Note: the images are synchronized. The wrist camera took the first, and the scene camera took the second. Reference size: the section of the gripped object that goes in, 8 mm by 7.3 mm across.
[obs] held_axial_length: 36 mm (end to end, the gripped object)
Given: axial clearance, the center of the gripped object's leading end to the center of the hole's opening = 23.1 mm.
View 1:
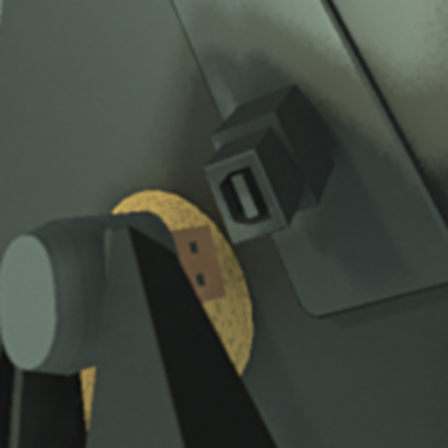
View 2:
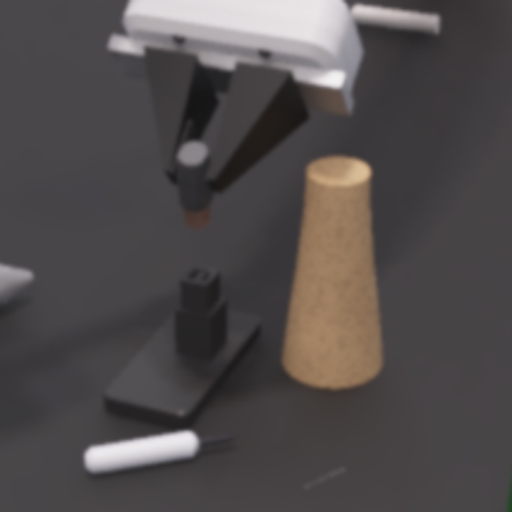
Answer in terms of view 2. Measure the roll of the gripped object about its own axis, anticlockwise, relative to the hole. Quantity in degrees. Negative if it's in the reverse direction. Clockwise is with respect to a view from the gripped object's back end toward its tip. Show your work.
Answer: Across its tip, its midline runs from (189, 218) to (207, 223)
Matched to the hole, that would run from (189, 218) to (207, 223)
So it's rolled about 0°
Answer: 0
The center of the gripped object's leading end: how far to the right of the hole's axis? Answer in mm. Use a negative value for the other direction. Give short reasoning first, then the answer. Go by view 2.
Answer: Tip at (198, 221), hole at (199, 274)
Gap along the axis ≈ 23.1 mm
Pushed straight in, it lands at (200, 274)
Its miss has a component of 0.2 px to the right
Scale that way ≈ 2.58 px/mm
Offset = 0.2 / 2.58 = 0.1 mm
Answer: 0.1
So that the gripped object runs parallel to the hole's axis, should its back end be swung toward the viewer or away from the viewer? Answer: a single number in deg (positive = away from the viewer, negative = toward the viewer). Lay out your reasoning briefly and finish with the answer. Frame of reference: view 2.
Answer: If it were straight, the gripped object would be seen about 62° from end-on
It's seen about 42° from end-on
Its back end leans 62 - 42 = 20° toward the viewer, so its tip points away from the viewer
Answer: 20
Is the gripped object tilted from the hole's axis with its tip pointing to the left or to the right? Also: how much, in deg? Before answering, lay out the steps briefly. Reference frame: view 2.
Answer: Tip at (198, 221)
30 mm back along its center line: (193, 165)
If it were straight, that would be at (196, 147)
The difference has a component of 3.2 px to the left
At about 2.74 px/mm, that's 3.2 / 2.74 = 1.2 mm
Its back end leans asin(1.2 / 30) = 2° that way, so its tip points to the right
Answer: right, 2°
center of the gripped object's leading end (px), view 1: (199, 264)
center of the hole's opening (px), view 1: (243, 197)
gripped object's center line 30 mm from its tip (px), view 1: (61, 291)
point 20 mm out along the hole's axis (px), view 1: (207, 254)
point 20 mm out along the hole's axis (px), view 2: (198, 228)
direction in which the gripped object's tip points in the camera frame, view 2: [0.01, 0.54, 0.84]
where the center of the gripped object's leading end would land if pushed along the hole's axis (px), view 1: (242, 197)
